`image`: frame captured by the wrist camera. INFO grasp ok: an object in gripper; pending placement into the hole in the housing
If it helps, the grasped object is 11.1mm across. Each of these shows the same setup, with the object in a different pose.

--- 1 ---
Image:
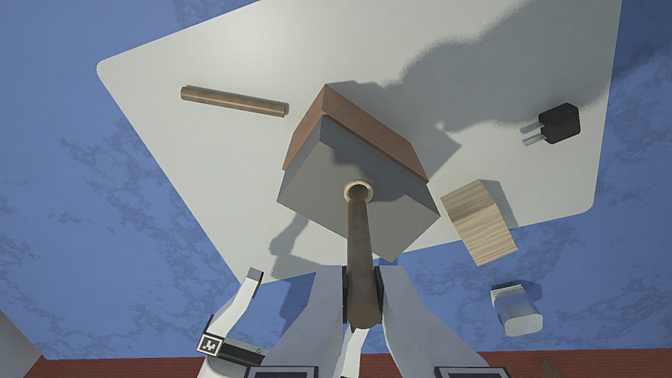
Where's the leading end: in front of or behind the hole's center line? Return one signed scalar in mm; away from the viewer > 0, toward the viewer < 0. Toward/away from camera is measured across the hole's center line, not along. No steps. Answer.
4
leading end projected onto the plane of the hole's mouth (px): [356, 200]

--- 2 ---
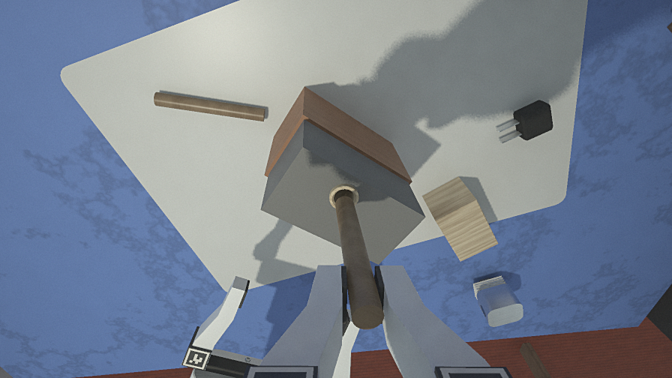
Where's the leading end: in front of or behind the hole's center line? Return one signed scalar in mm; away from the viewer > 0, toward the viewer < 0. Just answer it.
2
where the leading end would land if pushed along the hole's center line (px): [344, 201]

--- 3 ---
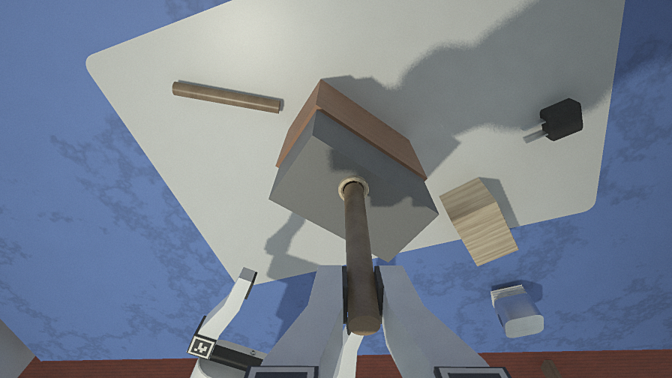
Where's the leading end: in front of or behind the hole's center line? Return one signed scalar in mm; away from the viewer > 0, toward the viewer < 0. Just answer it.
0
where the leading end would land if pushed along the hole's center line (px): [353, 191]

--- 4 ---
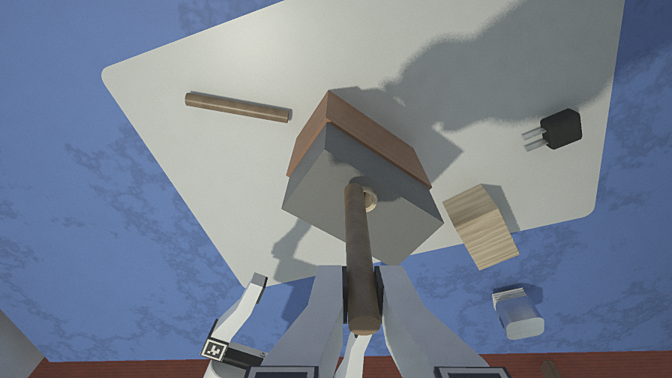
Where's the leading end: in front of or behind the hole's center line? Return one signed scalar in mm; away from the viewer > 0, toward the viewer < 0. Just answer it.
-11
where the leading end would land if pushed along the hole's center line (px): [353, 187]

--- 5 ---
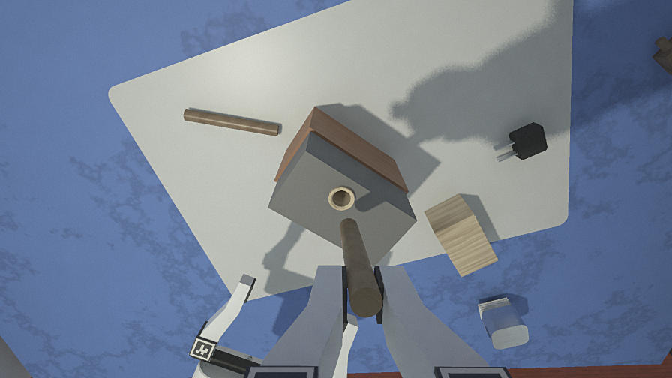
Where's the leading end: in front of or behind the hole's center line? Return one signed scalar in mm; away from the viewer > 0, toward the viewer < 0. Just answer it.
6
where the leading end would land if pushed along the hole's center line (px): [347, 207]

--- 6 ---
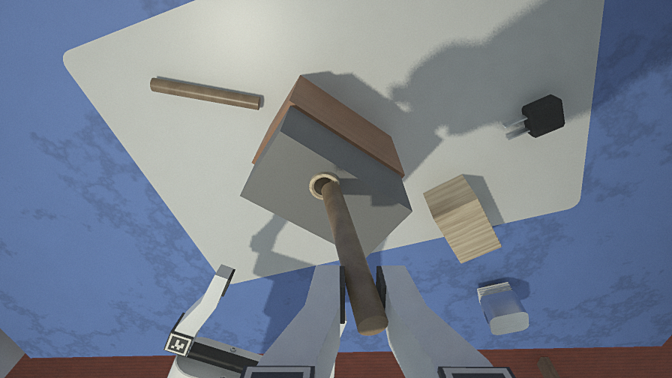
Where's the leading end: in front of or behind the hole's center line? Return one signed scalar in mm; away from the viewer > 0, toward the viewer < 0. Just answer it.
1
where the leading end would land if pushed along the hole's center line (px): [331, 189]
